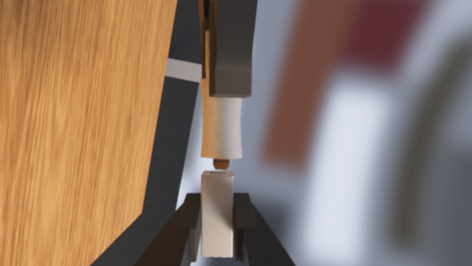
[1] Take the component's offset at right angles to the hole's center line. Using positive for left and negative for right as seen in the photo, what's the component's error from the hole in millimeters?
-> -1.7 mm

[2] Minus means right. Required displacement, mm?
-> 1.7 mm

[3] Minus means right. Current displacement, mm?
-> -1.7 mm

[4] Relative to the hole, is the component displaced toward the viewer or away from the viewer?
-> Toward the viewer

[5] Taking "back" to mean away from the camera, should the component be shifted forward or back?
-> back
